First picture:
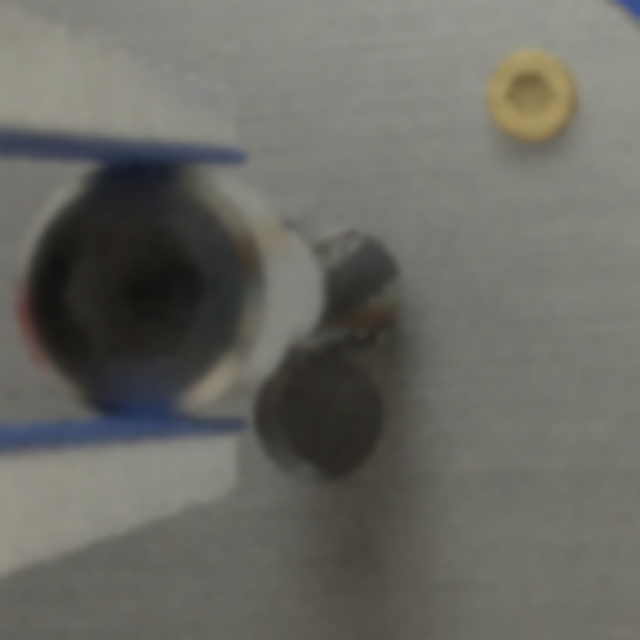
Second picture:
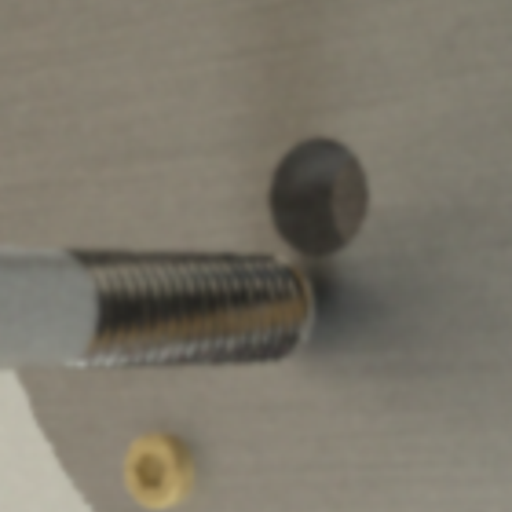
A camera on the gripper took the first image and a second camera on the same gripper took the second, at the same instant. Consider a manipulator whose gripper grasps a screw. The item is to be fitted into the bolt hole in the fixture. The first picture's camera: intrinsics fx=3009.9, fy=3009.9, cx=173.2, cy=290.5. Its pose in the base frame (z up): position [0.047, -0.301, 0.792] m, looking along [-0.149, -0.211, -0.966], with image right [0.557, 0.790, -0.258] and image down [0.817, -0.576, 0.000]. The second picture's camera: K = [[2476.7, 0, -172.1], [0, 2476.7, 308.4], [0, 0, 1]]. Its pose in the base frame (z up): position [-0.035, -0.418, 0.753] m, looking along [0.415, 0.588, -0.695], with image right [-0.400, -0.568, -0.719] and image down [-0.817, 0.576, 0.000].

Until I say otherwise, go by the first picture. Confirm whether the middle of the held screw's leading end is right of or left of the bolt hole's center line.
right
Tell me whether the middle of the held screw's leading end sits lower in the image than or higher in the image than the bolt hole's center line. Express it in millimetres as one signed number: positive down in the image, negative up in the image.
-7.9
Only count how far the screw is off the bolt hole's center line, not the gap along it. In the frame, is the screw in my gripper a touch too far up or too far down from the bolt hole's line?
up
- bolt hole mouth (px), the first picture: (318, 415)
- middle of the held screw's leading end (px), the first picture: (342, 290)
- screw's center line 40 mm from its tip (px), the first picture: (178, 290)
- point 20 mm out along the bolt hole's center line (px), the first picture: (244, 429)
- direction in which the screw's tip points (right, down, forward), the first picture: [0.26, 0.00, 0.97]
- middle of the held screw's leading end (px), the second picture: (270, 308)
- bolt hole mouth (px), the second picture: (318, 197)
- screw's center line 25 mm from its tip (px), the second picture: (37, 308)
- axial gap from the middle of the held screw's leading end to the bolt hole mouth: 2.7 mm
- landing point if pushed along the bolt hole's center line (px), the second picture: (292, 308)
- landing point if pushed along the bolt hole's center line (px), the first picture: (351, 290)
